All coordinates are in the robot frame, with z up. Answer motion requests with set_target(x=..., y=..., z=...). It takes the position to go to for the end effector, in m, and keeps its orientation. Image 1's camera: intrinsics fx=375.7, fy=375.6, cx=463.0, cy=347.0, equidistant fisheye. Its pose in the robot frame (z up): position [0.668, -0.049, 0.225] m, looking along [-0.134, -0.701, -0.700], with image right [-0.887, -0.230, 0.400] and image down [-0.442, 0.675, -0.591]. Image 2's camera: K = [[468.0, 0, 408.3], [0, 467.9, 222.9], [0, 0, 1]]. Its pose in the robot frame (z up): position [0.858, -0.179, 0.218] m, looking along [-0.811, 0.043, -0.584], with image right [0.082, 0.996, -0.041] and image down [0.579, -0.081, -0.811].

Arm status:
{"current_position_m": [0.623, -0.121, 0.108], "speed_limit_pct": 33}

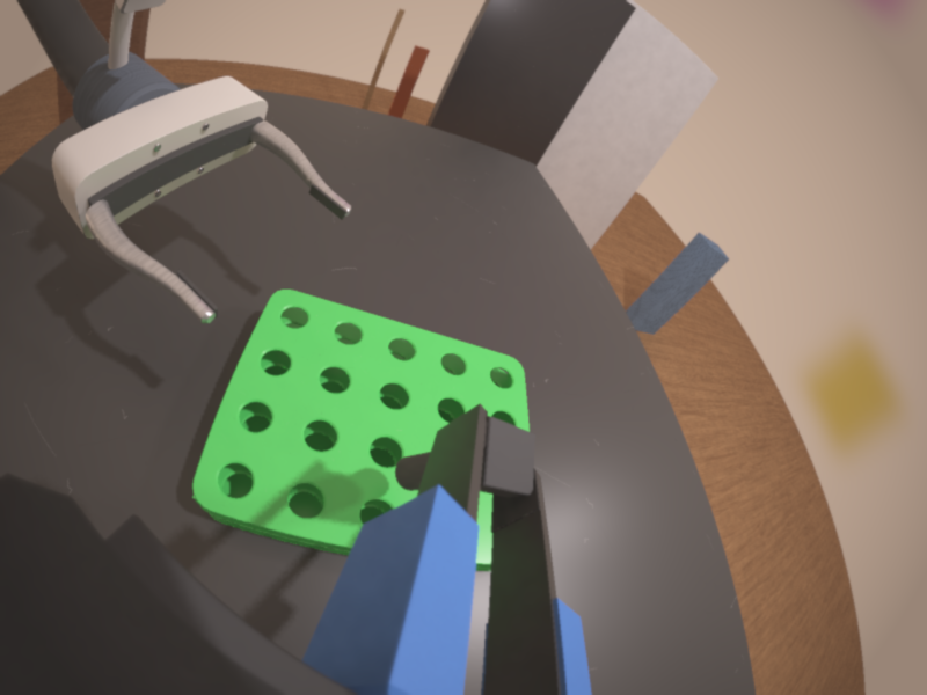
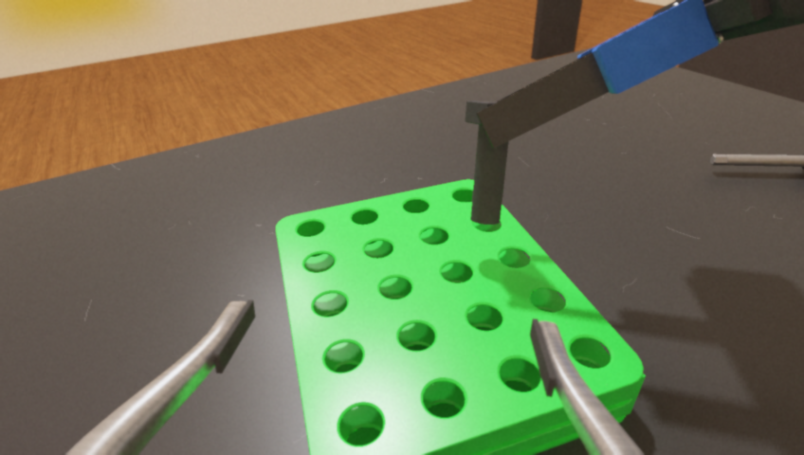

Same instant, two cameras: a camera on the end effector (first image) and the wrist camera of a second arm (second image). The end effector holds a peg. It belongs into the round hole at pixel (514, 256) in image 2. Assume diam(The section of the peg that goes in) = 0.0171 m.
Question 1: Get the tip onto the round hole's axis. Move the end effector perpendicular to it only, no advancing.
set_target(x=0.627, y=-0.102, z=0.108)
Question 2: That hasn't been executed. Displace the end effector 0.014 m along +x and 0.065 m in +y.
set_target(x=0.637, y=-0.056, z=0.108)
